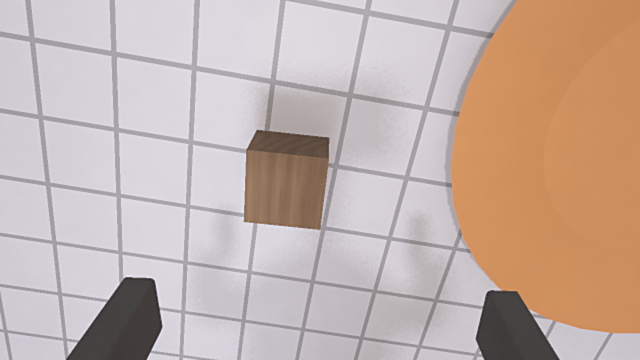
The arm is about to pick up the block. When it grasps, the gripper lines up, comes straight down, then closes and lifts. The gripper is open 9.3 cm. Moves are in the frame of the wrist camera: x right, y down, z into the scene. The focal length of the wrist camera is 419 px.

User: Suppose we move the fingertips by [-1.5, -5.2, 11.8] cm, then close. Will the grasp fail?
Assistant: No.

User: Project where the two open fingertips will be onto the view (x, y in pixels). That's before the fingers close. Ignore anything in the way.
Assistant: [211, 151] and [374, 156]

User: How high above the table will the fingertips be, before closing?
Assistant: 1.2 cm

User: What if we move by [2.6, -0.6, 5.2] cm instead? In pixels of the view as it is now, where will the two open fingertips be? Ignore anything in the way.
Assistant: [271, 253] and [496, 261]

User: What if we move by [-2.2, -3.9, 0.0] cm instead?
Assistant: [84, 170] and [404, 181]

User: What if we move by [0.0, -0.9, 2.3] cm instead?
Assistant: [184, 258] and [454, 267]
